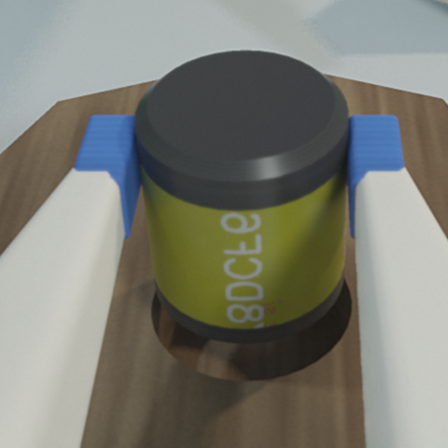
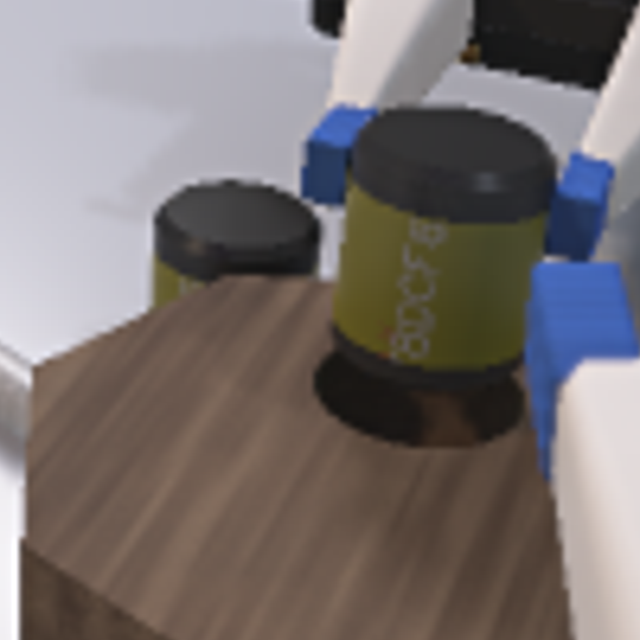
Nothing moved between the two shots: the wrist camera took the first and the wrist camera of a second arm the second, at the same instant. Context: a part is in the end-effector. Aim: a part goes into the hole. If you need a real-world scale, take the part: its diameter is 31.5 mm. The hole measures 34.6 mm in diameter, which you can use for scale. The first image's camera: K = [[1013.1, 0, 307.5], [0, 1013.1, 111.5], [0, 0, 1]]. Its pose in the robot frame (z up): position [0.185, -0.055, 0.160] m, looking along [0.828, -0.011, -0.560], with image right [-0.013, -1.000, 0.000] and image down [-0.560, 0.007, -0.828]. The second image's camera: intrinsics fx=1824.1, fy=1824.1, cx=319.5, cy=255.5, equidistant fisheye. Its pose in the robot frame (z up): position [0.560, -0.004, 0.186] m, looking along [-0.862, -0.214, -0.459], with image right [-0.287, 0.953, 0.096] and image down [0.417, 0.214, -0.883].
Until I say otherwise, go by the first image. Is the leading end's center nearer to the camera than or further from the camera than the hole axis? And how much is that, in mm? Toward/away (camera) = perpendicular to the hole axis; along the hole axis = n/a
nearer, 1.1 mm
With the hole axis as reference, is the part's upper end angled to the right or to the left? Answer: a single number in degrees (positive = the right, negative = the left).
-0.2
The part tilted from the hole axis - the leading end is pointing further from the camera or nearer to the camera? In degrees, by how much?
further, 2.4 degrees
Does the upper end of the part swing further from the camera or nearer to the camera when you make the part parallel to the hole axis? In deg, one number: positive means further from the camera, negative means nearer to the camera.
2.4
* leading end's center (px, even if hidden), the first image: [250, 278]
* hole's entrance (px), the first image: [251, 303]
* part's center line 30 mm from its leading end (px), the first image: [243, 138]
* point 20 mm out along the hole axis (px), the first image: [248, 213]
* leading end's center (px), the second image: [426, 351]
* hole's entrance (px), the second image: [419, 389]
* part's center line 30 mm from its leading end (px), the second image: [452, 178]
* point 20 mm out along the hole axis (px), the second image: [435, 280]
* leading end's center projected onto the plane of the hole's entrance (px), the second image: [421, 386]
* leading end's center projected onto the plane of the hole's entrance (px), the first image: [251, 307]
